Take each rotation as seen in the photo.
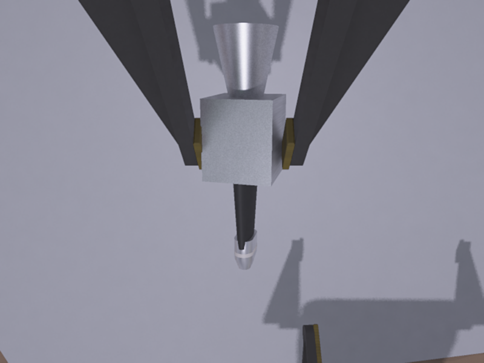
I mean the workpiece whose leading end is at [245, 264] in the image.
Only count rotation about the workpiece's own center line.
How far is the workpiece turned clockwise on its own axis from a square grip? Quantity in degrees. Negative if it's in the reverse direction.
14
